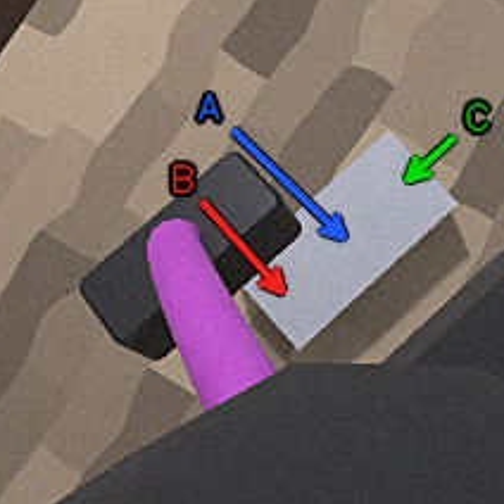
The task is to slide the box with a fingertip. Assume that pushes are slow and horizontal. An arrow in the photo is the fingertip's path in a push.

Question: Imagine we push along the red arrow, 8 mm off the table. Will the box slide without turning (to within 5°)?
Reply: No.
